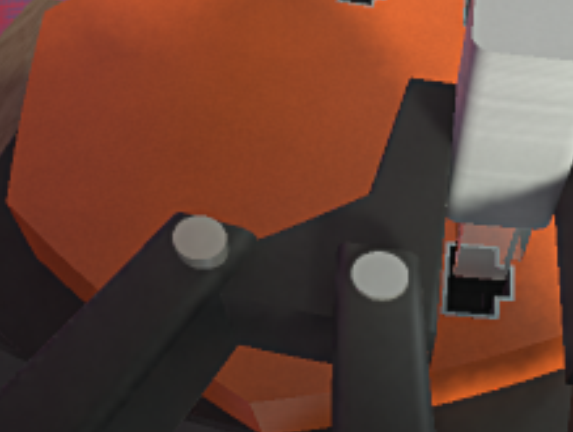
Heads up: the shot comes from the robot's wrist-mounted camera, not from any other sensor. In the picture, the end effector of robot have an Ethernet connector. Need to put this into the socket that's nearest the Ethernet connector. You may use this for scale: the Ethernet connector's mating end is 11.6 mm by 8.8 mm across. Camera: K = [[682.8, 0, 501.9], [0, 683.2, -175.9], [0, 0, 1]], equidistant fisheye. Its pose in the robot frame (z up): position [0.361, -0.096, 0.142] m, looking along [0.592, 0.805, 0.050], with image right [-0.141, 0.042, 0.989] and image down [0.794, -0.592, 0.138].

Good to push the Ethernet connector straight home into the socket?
Yes. It's lined up and straight, so slide it straight in.
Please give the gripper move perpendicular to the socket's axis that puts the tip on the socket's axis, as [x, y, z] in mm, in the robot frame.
[0.0, 0.0, 0.0]
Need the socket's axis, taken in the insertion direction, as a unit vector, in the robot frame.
[0.97, -0.26, 0.00]
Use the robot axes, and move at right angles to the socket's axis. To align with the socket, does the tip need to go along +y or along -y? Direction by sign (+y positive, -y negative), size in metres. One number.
0.0000
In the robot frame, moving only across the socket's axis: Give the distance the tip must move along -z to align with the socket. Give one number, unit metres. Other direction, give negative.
0.0000
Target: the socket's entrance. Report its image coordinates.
(471,279)
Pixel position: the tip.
(480,244)
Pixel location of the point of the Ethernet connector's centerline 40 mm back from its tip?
(534,20)
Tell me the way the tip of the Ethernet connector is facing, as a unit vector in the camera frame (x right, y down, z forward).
[-0.15, 0.92, 0.36]
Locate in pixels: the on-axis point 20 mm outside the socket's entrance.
(490,203)
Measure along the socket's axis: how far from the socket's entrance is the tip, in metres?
0.0102 m
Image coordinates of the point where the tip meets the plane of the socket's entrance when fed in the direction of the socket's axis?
(471,279)
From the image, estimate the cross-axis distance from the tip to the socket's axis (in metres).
0.0000 m
